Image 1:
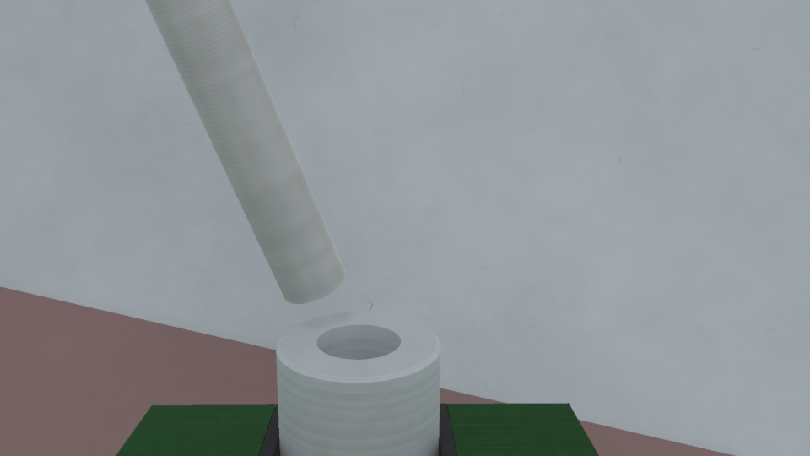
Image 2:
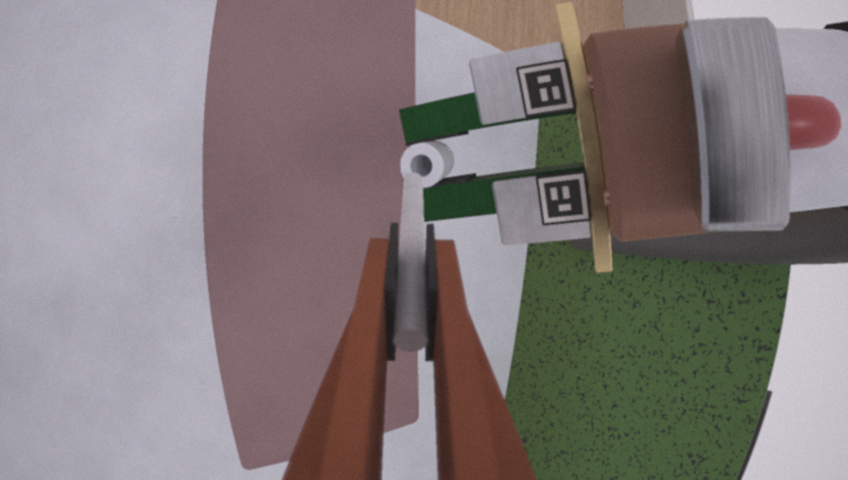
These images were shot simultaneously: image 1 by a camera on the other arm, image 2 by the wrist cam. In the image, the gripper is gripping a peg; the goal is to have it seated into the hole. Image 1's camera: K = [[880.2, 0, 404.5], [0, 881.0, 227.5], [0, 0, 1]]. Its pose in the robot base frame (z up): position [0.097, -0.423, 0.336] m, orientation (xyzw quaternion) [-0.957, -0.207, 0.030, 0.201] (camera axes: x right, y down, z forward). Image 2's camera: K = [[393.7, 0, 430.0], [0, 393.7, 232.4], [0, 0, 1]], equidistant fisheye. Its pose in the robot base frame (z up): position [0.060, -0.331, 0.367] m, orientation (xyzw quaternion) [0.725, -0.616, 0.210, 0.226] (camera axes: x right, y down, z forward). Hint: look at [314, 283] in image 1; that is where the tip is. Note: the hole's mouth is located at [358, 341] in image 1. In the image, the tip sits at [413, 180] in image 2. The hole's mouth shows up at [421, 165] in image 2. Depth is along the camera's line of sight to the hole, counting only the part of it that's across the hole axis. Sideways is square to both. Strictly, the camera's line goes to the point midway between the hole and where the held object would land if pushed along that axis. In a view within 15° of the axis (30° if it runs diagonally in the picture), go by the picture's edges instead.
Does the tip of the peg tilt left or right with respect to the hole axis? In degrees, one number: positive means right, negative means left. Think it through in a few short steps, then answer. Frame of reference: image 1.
Tip at [314, 283]
20 mm back along its center line: [228, 90]
If it were straight, that would be at [309, 68]
The difference has a component of 78.5 px left
At about 11.8 px/mm, that's 78.5 / 11.8 = 6.7 mm
Its back end leans asin(6.7 / 20) = 20° that way, so its tip points right
So: 20
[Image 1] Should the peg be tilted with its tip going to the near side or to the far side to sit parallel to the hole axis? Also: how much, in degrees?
near side, 10 deg
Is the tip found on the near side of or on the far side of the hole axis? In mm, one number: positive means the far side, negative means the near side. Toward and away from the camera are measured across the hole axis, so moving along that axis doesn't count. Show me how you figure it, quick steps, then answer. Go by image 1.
Image 1: tip at [314, 283], hole at [358, 341]
Image 2: tip at [413, 180], hole at [421, 165]
Let g be the gap along the axis, d the offset away from image 1's camera, and s the offset to the right in image 1
s ≈ -4.0 mm
In image 1 it looks 5.4 mm out along the axis: 0.91 g + 0.41 d + 0.01 s = 5.4
In image 2 it looks 4.3 mm out along the axis: 0.27 g + 0.95 d - 0.14 s = 4.3
Solving: g = 4.8 mm, d = 2.6 mm
So: 2.6
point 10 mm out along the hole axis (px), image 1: [357, 238]
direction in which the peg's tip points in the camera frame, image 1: [0.31, 0.83, 0.45]
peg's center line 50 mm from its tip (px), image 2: [411, 274]
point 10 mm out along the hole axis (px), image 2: [413, 169]
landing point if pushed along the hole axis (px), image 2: [417, 178]
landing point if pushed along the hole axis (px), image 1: [315, 331]
